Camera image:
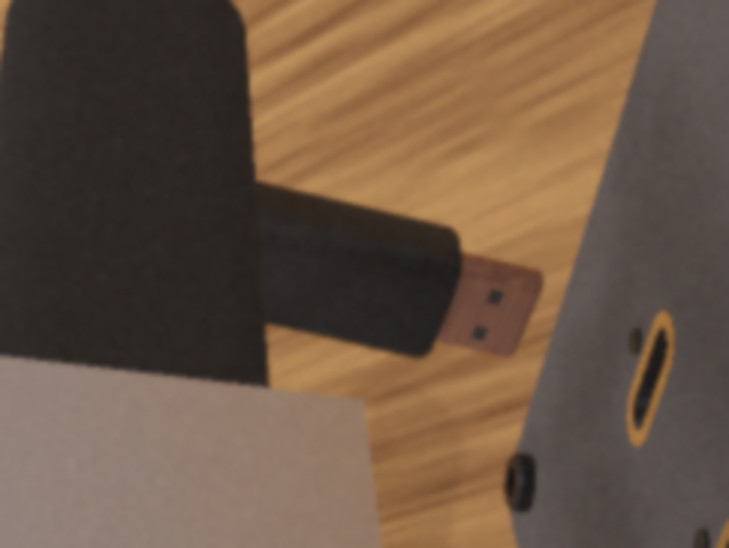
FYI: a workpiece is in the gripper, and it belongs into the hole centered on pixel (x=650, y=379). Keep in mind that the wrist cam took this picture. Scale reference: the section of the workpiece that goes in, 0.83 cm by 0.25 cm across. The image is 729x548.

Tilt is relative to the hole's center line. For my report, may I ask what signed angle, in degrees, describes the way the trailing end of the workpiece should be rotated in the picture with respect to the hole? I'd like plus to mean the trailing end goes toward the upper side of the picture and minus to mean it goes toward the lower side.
-6.1°

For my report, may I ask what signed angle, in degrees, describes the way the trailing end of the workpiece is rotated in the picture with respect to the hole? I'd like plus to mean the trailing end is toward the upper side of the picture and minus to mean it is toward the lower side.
+6.1°

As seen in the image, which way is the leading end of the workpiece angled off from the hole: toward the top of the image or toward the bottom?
bottom

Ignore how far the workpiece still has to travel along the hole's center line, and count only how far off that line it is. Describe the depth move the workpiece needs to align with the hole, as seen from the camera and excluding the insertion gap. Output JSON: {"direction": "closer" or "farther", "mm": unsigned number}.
{"direction": "closer", "mm": 10.0}

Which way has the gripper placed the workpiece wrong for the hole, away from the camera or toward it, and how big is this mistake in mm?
Away from the camera, 10.0 mm.

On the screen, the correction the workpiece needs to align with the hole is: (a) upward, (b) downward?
(b) downward
